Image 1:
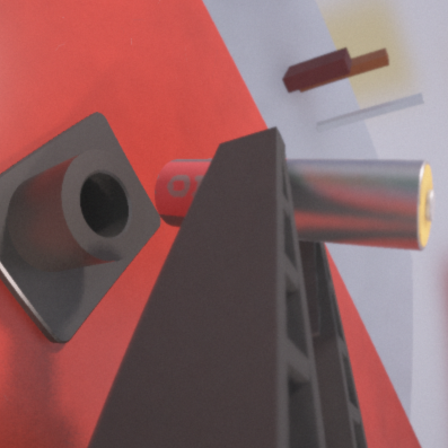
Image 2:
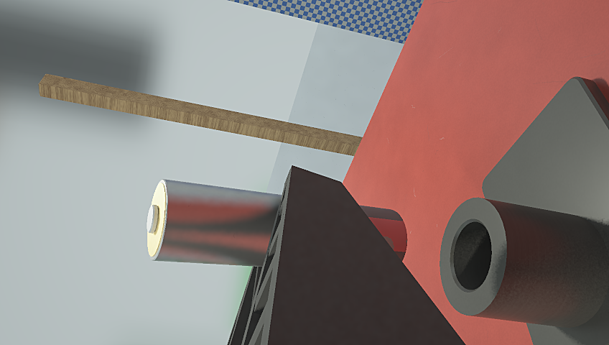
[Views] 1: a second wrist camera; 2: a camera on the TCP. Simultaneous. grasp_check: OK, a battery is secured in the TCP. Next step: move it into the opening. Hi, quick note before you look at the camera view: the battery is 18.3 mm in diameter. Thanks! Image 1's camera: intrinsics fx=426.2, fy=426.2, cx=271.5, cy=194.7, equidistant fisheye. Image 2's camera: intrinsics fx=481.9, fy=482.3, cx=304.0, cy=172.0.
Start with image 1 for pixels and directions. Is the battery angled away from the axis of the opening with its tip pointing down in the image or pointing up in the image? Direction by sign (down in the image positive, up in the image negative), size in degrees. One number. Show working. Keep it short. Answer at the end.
Tip at (177, 193)
50 mm back along its center line: (357, 202)
If it were straight, that would be at (356, 143)
The difference has a component of 54.8 px down in the image
At about 4.62 px/mm, that's 54.8 / 4.62 = 11.9 mm
Its back end leans asin(11.9 / 50) = 14° that way, so its tip points up in the image
Answer: -14
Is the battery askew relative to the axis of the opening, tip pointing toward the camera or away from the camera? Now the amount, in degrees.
Away, 7°
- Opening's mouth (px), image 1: (107, 204)
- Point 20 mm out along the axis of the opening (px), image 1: (153, 190)
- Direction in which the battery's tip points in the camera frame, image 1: [-0.87, -0.04, 0.49]
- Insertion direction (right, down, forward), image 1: [-0.88, 0.22, 0.42]
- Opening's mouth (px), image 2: (469, 255)
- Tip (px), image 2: (387, 241)
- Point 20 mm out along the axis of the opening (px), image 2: (409, 245)
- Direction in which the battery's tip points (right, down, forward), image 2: [0.88, 0.14, 0.46]
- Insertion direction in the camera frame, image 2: [0.96, 0.17, 0.21]
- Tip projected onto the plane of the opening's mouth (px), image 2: (474, 254)
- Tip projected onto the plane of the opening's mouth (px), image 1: (108, 212)
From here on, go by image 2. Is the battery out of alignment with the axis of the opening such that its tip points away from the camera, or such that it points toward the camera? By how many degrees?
Away, 15°
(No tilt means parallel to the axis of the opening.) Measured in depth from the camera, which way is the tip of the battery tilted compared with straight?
Away from the camera
